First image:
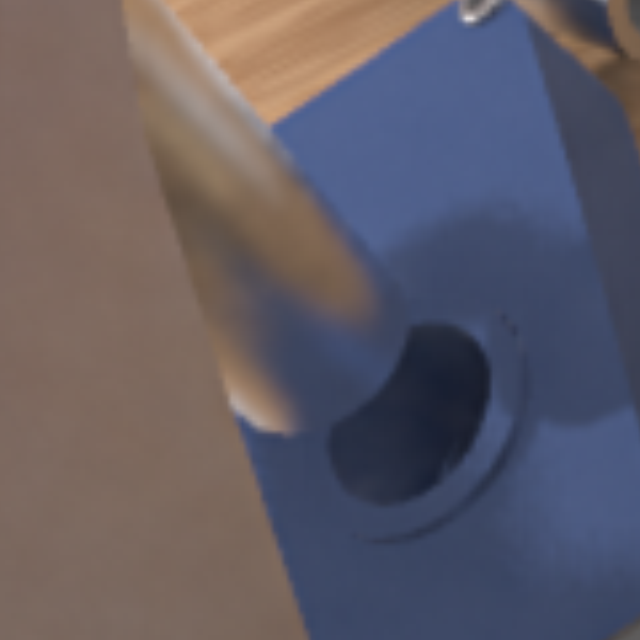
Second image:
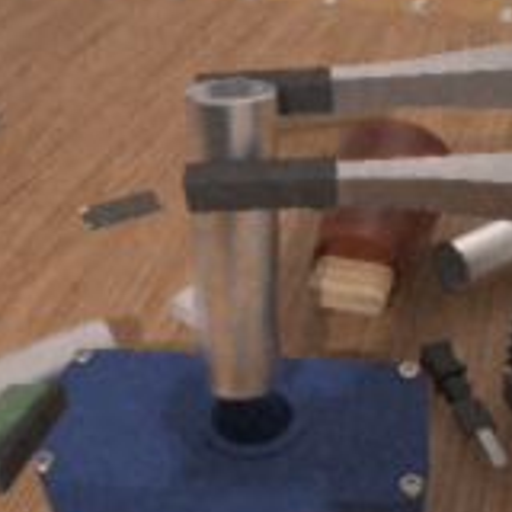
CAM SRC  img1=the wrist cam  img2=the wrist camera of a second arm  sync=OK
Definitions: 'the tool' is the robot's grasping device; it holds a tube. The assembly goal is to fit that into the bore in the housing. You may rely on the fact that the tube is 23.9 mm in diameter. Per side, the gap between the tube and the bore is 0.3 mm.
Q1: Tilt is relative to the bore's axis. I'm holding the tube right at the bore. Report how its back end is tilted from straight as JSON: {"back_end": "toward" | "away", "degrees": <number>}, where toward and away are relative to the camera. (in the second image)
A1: {"back_end": "away", "degrees": 11}
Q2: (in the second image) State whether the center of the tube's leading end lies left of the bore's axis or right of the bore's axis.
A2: left
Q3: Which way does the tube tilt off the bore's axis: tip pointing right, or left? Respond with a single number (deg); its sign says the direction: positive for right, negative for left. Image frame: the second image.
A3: -1
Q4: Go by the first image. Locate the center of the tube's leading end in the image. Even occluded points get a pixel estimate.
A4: [316, 343]
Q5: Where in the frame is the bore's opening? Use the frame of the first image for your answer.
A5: [407, 412]
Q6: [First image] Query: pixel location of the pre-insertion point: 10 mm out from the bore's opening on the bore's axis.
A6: [357, 381]
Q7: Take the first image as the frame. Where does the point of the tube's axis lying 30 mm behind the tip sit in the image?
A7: [180, 200]
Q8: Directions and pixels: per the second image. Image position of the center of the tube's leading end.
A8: [240, 375]
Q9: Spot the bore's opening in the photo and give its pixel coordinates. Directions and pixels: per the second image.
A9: [251, 414]
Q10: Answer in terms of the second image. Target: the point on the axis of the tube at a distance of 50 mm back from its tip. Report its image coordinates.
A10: [233, 213]
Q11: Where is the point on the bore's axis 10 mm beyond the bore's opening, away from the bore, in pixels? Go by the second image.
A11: [250, 391]
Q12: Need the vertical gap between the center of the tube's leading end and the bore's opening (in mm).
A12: 16.9 mm
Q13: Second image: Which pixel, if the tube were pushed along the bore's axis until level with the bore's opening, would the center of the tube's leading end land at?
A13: [243, 415]
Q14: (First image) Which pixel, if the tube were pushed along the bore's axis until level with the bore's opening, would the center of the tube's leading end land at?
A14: [402, 397]
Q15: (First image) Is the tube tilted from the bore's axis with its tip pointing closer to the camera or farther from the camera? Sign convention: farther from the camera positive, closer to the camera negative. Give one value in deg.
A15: 7
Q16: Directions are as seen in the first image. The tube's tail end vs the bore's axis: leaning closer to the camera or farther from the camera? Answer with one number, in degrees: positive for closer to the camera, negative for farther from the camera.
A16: 7
